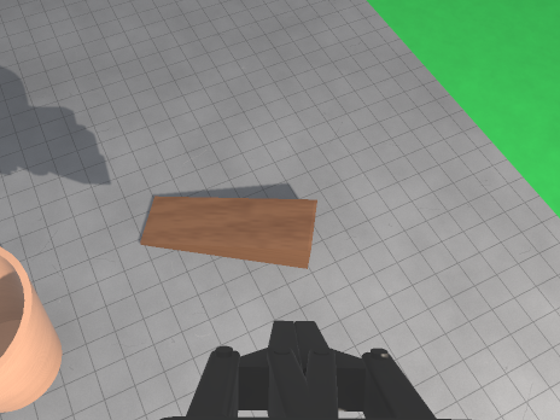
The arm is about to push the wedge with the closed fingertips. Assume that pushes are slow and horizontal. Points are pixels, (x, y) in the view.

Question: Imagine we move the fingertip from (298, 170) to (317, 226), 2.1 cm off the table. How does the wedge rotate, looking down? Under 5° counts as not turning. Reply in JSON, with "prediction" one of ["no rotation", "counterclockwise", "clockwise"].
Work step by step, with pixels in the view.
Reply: In the view, it goes mostly down.
The center of mass is at (250, 229). Projected to the push's height, it's at (250, 219).
The push's line passes right of the center of mass.
Pushing down, right of the center of mass, turns it clockwise.
Answer: {"prediction": "clockwise"}
